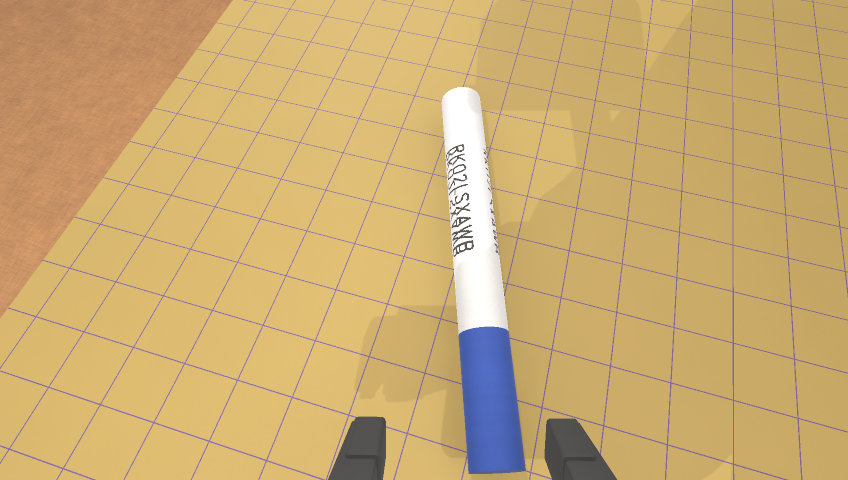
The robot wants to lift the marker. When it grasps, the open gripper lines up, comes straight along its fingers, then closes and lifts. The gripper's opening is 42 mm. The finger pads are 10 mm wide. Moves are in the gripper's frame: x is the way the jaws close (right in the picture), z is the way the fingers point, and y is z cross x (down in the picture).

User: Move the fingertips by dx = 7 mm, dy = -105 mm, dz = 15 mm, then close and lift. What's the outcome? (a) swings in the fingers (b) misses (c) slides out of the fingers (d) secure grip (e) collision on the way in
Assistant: b
